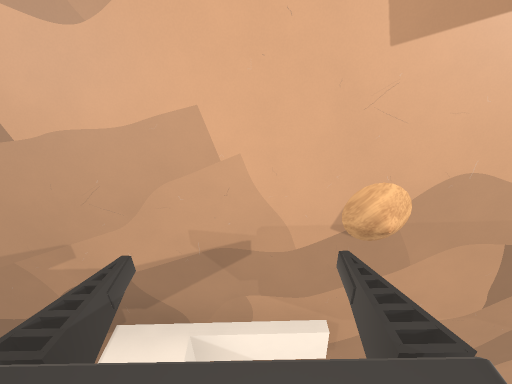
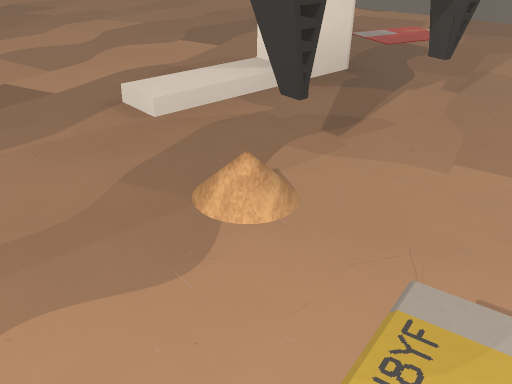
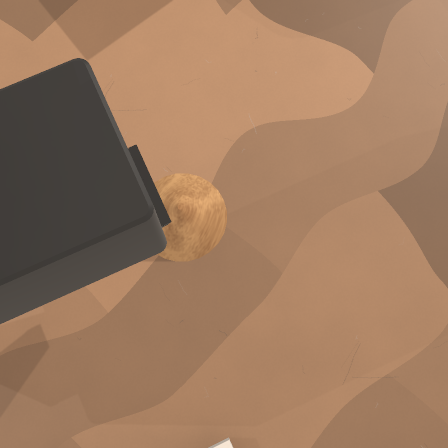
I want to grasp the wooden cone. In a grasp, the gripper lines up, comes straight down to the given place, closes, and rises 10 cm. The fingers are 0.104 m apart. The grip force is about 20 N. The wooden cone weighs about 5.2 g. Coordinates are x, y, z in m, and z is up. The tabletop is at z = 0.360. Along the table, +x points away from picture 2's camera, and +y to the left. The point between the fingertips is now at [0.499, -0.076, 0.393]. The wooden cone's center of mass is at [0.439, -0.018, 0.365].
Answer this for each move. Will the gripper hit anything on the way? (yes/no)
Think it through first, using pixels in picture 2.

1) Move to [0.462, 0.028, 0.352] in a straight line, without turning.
Path of the gripper's tip: [376, 74] to [141, 183]
Height above the table: 0.033 m to -0.008 m
After 0.095 m, a finger hits the table at [80, 203].
Answer: yes
